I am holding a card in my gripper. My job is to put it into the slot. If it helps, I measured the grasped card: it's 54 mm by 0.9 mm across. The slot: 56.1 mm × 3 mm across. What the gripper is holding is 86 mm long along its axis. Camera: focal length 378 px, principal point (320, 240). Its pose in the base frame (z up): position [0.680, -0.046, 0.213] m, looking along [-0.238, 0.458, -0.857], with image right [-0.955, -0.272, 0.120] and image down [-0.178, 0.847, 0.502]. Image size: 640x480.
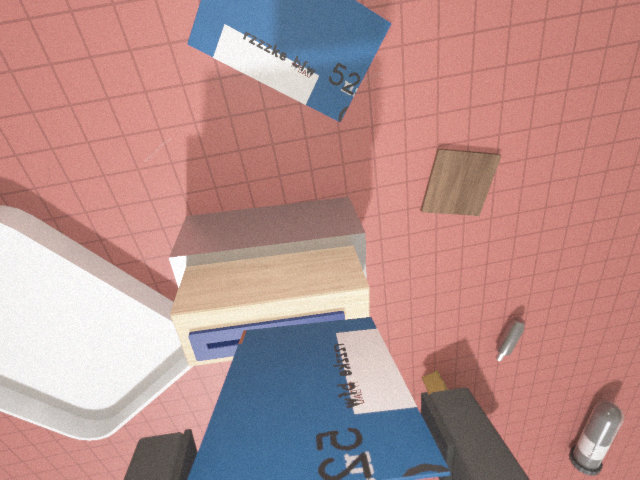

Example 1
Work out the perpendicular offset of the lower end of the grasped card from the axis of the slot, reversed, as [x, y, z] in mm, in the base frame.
[12.3, 18.2, 0.0]

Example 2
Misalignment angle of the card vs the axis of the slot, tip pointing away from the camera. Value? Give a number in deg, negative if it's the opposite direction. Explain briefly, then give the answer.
If it were straight, the card would be seen about 43° from end-on
It's seen about 22° from end-on
Its tail end leans 43 - 22 = 21° nearer to the camera, so its tip points further from the camera
So: 21

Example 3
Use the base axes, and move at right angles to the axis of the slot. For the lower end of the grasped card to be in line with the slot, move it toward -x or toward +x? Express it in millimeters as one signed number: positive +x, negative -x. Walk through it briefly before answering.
Move to the right ≈ -16.9 mm, along [-0.96, -0.28, 0.00]
Move further from the camera ≈ 14.0 mm, along [-0.28, 0.96, 0.00]
x: -16.9 × -0.96 + 14.0 × -0.28 = 12.3 mm
So: 12.3

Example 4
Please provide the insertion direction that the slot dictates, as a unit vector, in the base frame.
[0.00, 0.00, -1.00]

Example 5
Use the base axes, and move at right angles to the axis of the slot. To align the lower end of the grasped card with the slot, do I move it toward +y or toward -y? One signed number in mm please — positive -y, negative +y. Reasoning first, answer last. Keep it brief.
Move to the right ≈ -16.9 mm, along [-0.96, -0.28, 0.00]
Move further from the camera ≈ 14.0 mm, along [-0.28, 0.96, 0.00]
y: -16.9 × -0.28 + 14.0 × 0.96 = 18.2 mm
So: -18.2

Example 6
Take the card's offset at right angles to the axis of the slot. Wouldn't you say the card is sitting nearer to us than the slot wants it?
Yes

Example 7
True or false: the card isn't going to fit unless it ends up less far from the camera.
False

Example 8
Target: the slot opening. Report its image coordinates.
(269, 337)

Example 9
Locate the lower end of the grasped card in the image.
(307, 324)

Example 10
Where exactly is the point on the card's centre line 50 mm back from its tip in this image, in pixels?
(311, 389)

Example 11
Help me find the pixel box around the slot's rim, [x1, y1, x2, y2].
[206, 326, 330, 348]

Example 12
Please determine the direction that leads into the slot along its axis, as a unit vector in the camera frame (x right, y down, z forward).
[-0.12, -0.50, 0.86]

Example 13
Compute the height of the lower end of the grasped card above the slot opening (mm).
8.5 mm

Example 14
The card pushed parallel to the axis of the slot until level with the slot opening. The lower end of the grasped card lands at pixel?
(306, 310)

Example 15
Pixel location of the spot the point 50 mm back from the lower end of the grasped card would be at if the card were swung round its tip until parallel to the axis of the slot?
(322, 436)

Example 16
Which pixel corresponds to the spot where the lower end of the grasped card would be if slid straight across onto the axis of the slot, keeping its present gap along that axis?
(269, 351)
